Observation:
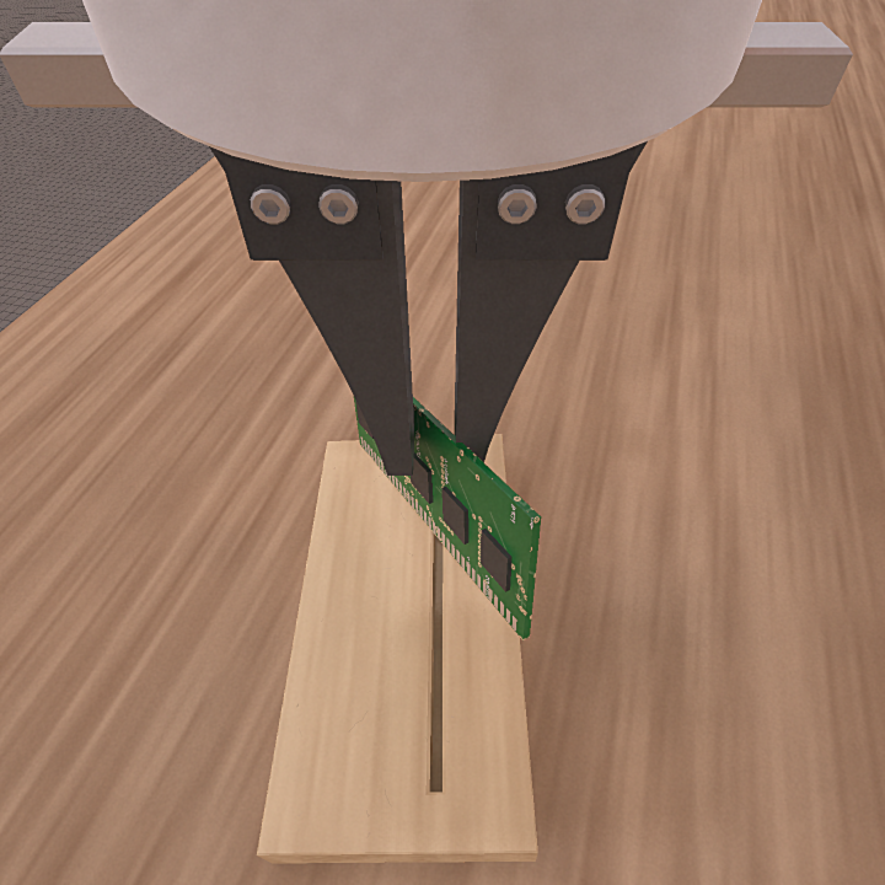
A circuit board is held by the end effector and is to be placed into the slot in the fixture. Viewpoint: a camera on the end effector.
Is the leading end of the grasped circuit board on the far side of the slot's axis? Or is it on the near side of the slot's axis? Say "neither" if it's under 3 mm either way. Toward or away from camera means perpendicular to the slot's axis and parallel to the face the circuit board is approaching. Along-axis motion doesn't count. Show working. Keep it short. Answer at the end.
Leading end at [429, 524], slot at [437, 614]
Gap along the axis ≈ 17.4 mm
Pushed straight in, it lands at [435, 563]
Its miss has a component of 51.2 px to the far side
Scale that way ≈ 3.7 px/mm
Offset = 51.2 / 3.7 = 13.8 mm
Answer: Far side
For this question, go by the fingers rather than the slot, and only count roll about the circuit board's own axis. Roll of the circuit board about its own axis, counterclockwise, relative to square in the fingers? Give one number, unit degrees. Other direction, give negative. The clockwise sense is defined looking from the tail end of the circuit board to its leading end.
31
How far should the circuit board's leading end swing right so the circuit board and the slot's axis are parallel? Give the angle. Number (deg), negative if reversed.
4
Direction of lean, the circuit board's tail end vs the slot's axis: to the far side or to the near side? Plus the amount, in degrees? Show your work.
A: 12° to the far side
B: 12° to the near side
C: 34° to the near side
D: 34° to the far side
If it were straight, the circuit board would be seen about 34° from end-on
It's seen about 46° from end-on
Its tail end leans 46 - 34 = 12° to the far side, so its leading end points to the near side
Answer: A
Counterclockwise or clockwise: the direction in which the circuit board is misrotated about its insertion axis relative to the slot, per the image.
counterclockwise
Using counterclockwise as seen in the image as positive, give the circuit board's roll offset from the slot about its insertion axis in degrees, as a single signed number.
32
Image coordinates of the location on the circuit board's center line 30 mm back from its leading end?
[423, 416]
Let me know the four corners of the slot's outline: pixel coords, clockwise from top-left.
[433, 492], [442, 491], [442, 787], [429, 787]
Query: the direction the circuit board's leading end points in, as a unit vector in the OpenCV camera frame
[0.03, 0.80, 0.60]
